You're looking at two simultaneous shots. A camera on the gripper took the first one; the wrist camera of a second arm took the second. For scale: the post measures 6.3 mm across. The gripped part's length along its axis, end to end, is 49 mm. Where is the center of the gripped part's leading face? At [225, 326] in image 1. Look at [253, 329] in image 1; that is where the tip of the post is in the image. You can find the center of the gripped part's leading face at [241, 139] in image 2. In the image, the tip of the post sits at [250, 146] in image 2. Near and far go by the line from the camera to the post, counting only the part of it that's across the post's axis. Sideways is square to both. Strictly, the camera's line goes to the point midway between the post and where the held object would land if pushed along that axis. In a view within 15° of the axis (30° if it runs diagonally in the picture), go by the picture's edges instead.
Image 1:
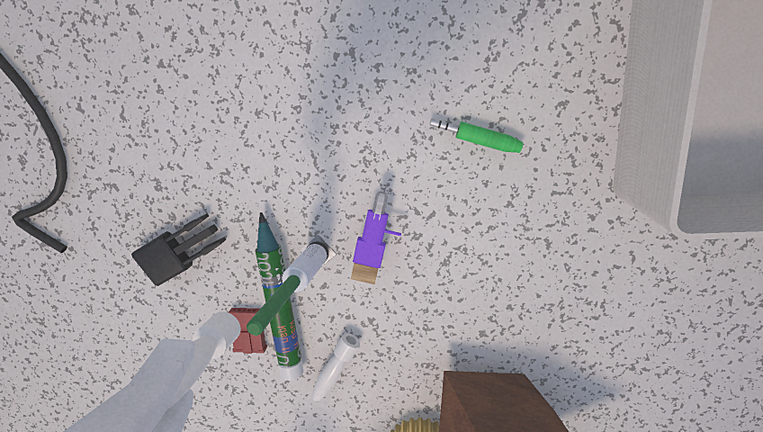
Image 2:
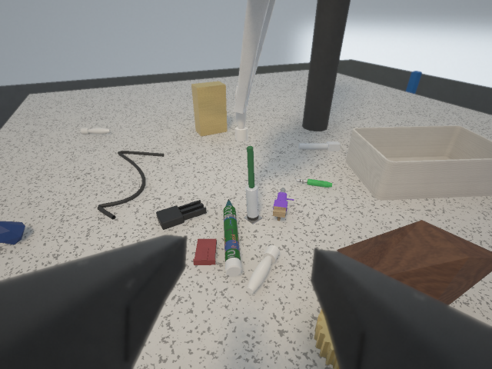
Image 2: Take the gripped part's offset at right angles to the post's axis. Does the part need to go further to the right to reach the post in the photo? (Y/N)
Y
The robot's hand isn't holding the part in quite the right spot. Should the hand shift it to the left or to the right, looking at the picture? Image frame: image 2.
It should shift it to the right.
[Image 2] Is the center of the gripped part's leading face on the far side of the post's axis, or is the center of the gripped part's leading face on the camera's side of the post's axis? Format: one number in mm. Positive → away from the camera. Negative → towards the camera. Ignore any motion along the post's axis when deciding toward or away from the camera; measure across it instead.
3.9
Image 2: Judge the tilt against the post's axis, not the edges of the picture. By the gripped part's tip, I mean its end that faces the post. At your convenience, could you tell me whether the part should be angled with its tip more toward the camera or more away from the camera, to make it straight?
Away
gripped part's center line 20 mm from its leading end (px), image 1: [194, 357]
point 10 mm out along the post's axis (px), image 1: [241, 344]
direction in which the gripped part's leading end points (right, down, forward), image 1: [0.12, -0.25, 0.96]
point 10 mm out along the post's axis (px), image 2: [249, 136]
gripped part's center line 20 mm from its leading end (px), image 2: [241, 119]
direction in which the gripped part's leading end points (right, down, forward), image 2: [0.02, 0.89, 0.45]
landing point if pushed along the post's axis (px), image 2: [241, 145]
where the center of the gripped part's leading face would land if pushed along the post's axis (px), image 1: [233, 318]
